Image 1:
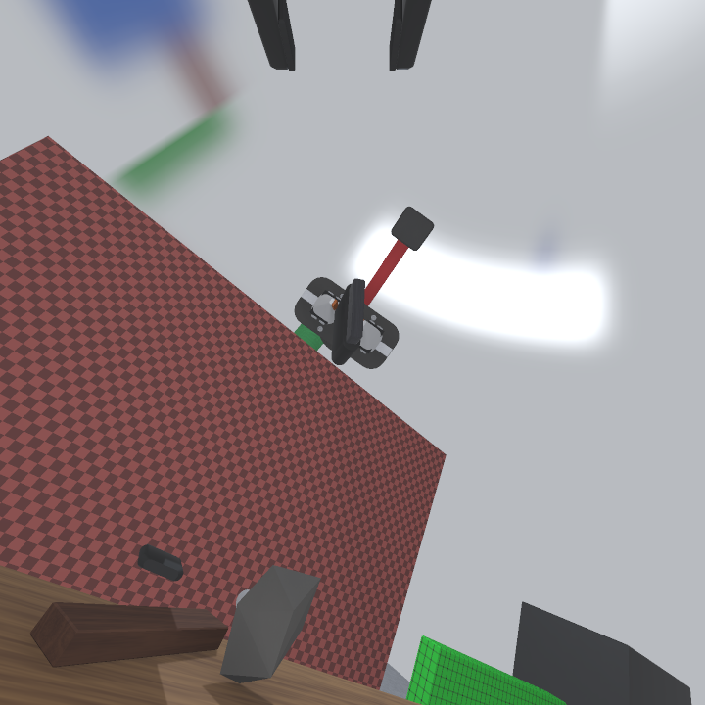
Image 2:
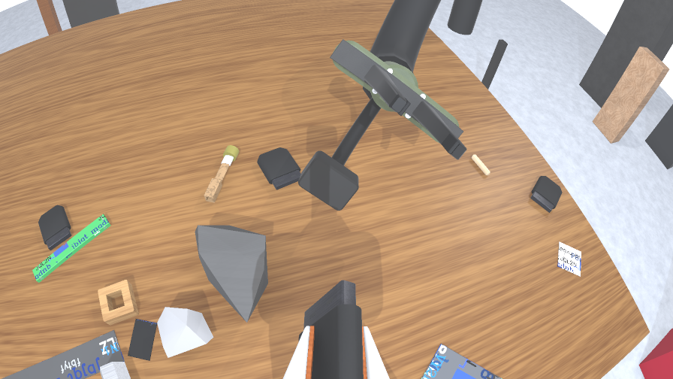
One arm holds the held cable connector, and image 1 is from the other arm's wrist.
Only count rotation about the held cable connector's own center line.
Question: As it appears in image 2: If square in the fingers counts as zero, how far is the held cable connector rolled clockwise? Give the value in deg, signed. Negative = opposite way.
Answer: +29
